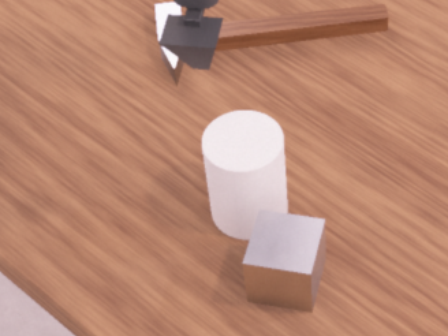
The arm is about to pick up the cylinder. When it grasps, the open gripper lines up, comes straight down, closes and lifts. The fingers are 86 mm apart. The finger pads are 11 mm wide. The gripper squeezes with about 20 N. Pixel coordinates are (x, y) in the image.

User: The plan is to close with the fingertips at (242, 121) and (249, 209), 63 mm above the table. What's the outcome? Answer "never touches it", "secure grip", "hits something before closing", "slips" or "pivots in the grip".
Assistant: secure grip
